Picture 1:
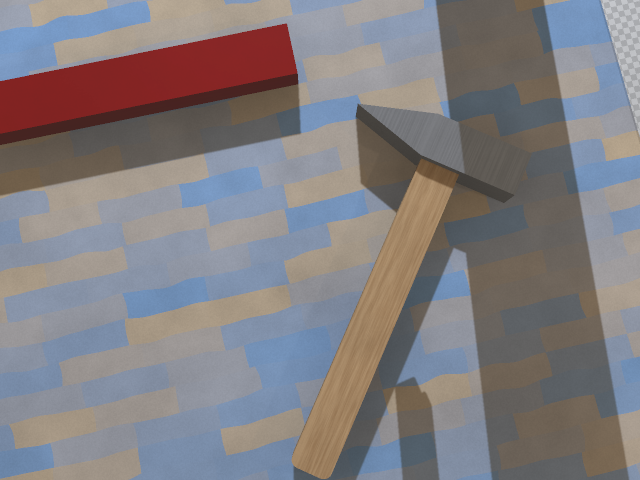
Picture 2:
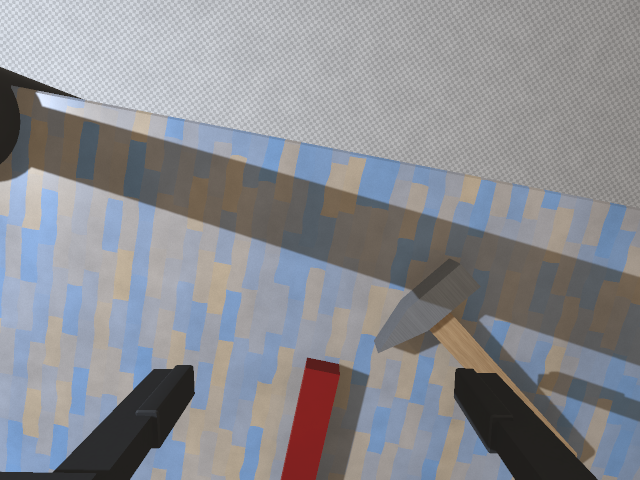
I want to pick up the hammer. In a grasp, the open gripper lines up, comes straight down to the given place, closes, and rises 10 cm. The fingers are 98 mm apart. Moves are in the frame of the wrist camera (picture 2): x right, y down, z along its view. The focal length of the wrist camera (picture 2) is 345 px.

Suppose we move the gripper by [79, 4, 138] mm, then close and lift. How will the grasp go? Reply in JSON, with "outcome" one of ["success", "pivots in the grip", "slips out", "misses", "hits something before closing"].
{"outcome": "success"}

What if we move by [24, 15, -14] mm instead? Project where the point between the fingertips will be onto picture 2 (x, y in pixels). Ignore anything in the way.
[394, 442]

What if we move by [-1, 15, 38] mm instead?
[320, 381]
